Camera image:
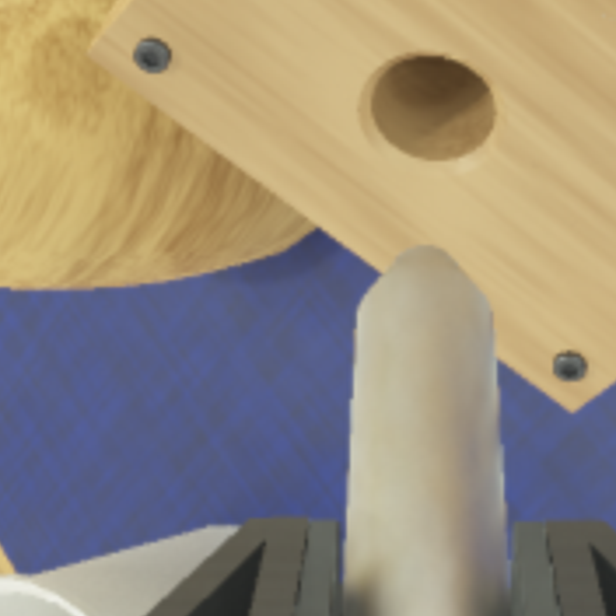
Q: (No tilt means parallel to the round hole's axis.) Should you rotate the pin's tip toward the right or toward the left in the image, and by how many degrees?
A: Toward the right, 7°

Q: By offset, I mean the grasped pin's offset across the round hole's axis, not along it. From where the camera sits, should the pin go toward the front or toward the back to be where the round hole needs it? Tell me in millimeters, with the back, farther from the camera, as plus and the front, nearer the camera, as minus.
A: +0.9 mm

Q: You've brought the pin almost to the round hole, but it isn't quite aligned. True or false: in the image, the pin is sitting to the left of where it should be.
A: False

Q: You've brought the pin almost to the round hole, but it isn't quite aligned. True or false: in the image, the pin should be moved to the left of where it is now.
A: True
